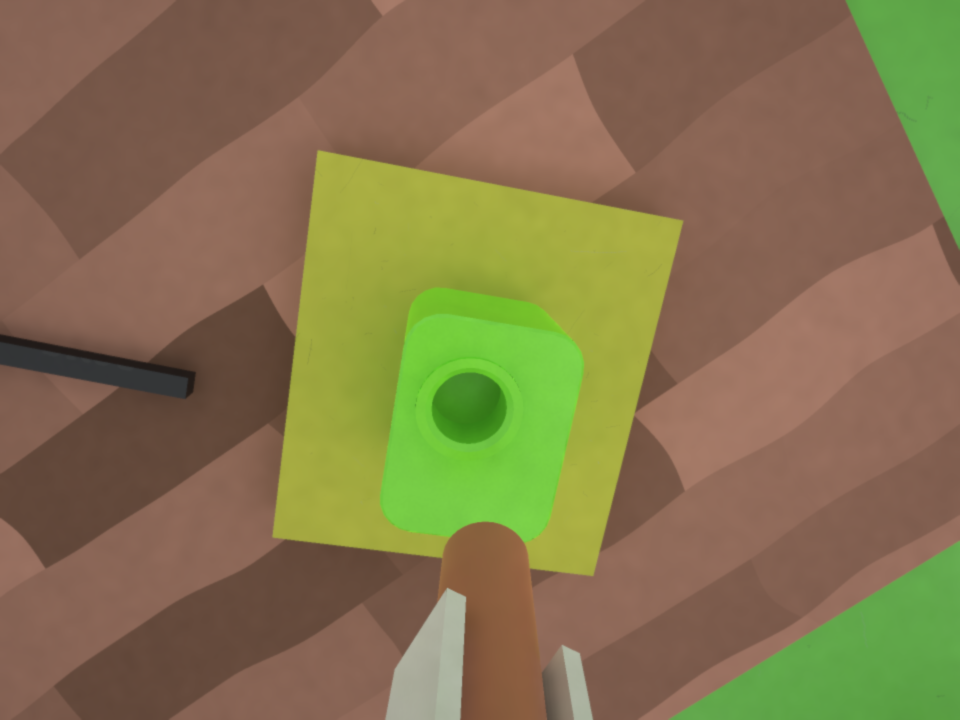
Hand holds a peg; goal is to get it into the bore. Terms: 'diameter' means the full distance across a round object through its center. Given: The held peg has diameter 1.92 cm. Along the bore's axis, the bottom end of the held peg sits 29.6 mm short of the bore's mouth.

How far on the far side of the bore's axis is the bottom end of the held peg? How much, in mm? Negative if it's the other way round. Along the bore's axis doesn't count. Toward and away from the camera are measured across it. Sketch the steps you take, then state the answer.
Tip at [485, 560], bore at [469, 410]
Gap along the axis ≈ 29.6 mm
Pushed straight in, it lands at [475, 498]
Its miss has a component of 87.5 px farther from the camera
Scale that way ≈ 3.55 px/mm
Offset = 87.5 / 3.55 = 24.6 mm
So: 24.6
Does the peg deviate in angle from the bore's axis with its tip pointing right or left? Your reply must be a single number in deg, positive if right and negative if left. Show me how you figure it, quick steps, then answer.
Tip at [485, 560]
30 mm back along its center line: [485, 656]
If it were straight, that would be at [499, 653]
The difference has a component of 14.8 px left
At about 5.66 px/mm, that's 14.8 / 5.66 = 2.6 mm
Its tail end leans asin(2.6 / 30) = 5° that way, so its tip points right
So: 5
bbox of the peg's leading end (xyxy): [442, 521, 528, 597]
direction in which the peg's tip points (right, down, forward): [0.01, -0.27, 0.96]
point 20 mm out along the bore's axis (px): [475, 439]
